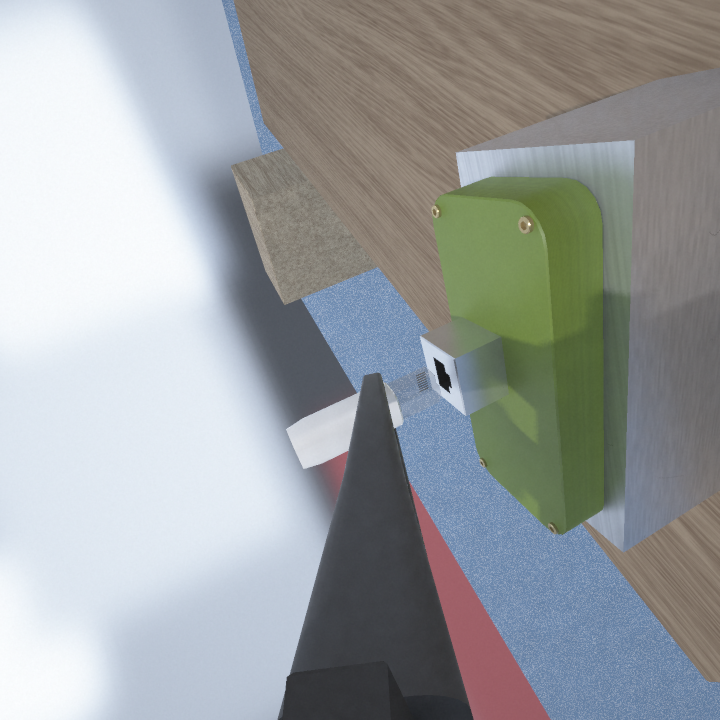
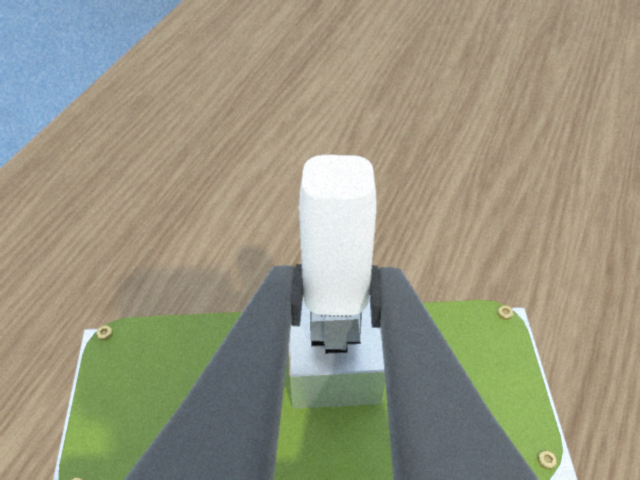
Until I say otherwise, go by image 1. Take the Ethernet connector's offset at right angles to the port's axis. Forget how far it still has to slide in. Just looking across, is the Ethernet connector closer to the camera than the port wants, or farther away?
closer

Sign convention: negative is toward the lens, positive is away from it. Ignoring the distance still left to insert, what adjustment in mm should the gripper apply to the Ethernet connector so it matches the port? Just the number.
1.8

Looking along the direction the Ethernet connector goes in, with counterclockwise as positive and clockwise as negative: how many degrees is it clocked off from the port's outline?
-5°

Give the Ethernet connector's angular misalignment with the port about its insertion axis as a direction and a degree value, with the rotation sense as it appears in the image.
clockwise 5 deg

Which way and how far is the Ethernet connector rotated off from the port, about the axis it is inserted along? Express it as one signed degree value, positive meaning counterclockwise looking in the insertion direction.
-5°

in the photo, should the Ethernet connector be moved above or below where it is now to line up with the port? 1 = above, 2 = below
1

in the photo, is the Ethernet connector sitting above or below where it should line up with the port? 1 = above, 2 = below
2
